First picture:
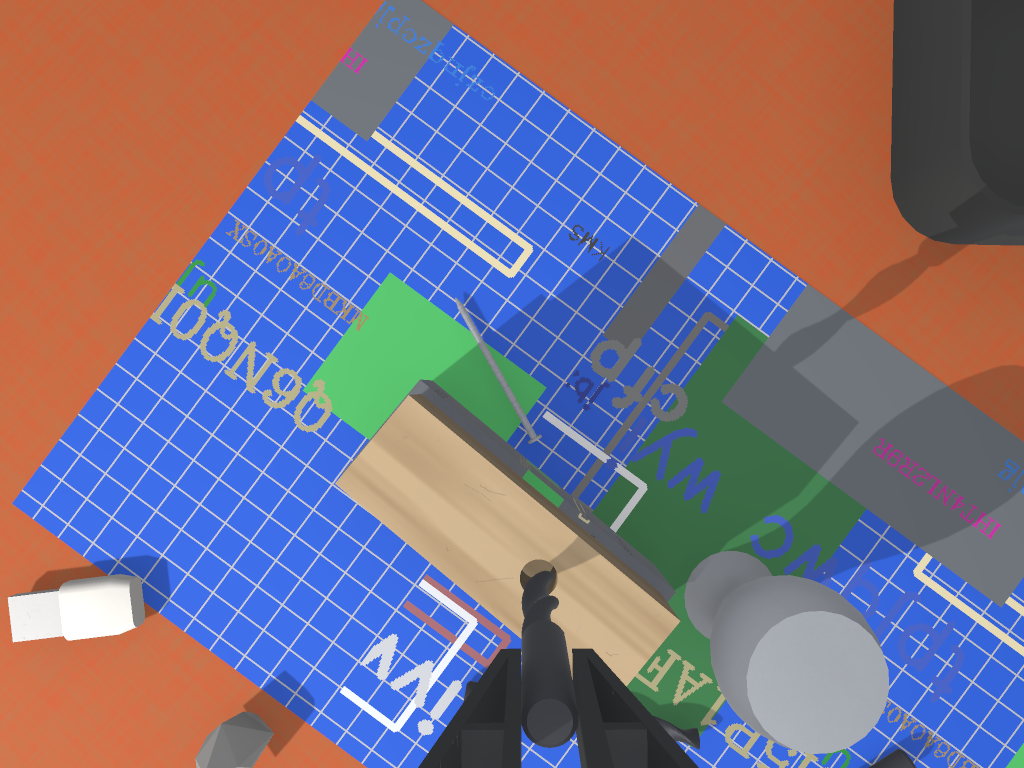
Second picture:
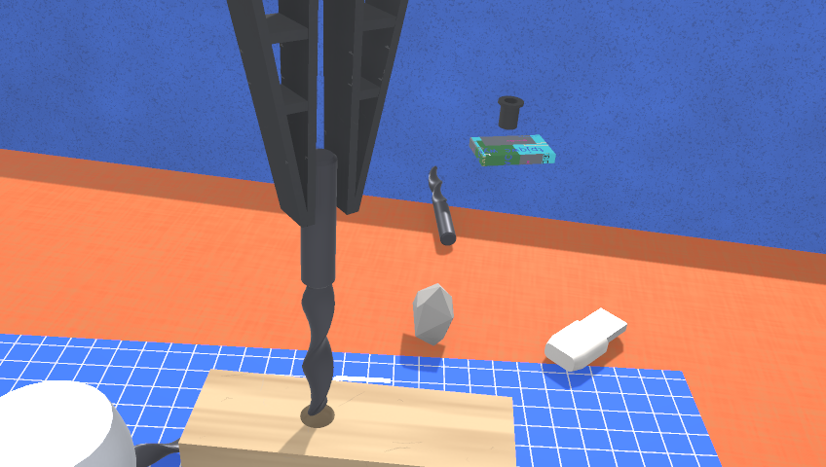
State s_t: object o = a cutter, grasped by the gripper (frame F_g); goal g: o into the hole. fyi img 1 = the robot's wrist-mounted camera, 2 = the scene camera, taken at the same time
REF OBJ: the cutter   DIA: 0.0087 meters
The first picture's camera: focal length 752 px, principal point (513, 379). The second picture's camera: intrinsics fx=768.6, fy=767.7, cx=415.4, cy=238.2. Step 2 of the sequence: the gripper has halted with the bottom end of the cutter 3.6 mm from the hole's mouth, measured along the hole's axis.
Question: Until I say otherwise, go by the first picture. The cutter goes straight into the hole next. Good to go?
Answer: Yes. It's lined up and straight, so guide it straight in.
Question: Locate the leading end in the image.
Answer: (538, 582)
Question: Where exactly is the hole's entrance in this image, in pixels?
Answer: (538, 578)
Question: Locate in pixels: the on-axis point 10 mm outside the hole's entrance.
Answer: (540, 588)
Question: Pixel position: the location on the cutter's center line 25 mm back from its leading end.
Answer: (541, 611)
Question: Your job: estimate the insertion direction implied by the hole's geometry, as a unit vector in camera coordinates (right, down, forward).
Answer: [0.00, 0.01, 1.00]
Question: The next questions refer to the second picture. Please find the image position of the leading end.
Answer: (317, 406)
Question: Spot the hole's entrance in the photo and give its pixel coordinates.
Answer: (317, 415)
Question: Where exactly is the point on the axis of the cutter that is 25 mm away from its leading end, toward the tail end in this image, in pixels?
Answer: (318, 337)
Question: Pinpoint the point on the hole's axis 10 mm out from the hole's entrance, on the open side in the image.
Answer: (317, 389)
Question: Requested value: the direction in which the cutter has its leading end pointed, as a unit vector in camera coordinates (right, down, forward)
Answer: [-0.07, 0.85, 0.52]
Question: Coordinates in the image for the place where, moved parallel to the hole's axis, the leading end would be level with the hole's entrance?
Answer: (317, 415)
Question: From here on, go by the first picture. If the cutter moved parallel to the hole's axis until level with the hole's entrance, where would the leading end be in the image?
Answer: (538, 578)
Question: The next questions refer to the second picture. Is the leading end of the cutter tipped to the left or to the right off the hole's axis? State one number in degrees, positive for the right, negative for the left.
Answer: 0
